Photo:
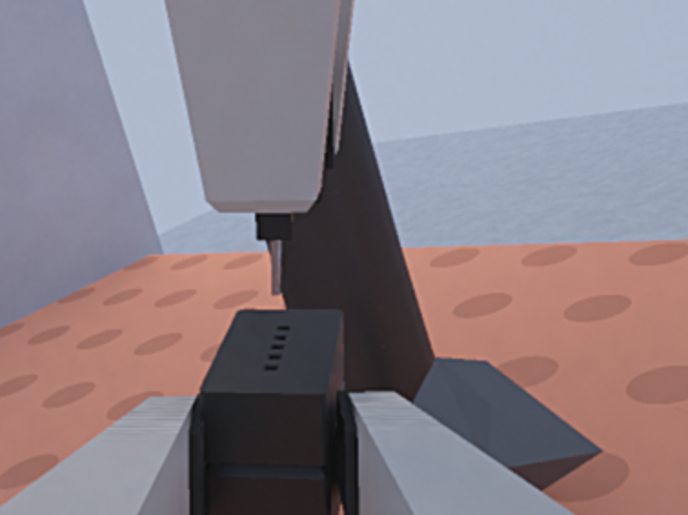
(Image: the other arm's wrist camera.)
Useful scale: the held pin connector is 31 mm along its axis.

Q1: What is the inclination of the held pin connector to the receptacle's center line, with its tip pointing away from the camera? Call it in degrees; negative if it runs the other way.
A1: 6

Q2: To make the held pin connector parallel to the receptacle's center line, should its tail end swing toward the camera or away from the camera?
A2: Away

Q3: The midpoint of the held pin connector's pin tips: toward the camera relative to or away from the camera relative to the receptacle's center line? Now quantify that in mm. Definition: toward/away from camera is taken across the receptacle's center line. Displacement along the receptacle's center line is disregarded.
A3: Away, 1.8 mm

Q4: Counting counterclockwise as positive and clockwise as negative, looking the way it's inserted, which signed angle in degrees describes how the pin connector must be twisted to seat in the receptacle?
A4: -6°

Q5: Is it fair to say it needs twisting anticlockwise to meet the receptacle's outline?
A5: No

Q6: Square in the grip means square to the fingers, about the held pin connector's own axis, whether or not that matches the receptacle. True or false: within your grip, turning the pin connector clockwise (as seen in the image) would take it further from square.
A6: False

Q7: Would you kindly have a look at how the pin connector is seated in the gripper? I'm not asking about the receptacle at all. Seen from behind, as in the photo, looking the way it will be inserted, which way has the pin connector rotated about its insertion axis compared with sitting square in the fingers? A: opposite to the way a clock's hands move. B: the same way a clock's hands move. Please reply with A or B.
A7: A
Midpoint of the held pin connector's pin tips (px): (276, 272)
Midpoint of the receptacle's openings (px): (277, 346)
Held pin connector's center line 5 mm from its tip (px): (276, 237)
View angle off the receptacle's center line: 69°
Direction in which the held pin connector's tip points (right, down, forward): [0.02, 0.98, 0.22]
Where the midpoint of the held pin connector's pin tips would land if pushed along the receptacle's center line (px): (279, 341)
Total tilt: 6°
